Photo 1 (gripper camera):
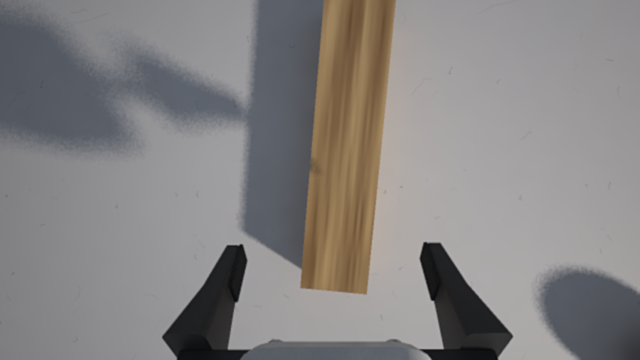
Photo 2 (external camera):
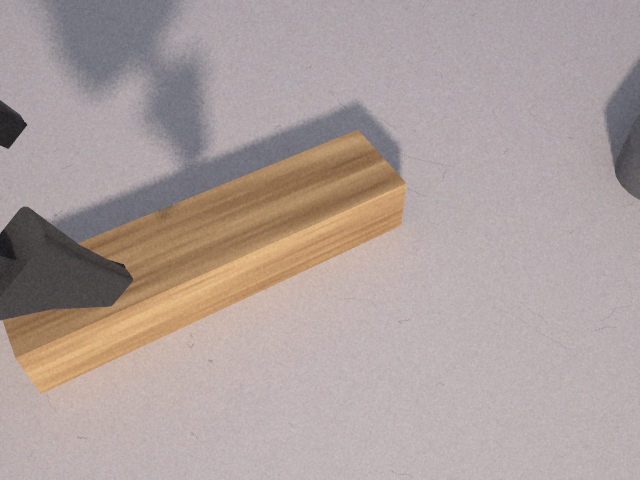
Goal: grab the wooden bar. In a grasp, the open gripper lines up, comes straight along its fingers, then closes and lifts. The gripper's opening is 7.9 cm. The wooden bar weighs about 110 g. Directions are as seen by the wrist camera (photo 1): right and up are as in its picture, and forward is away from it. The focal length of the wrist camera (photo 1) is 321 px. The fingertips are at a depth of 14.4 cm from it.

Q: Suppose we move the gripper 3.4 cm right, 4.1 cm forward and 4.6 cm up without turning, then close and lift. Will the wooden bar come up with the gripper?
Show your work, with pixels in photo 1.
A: Open fingertips: (320, 156) and (458, 153)
Their height above the table: 2.2 cm
Way in: a finger hits the wooden bar at (318, 175).
Answer: No
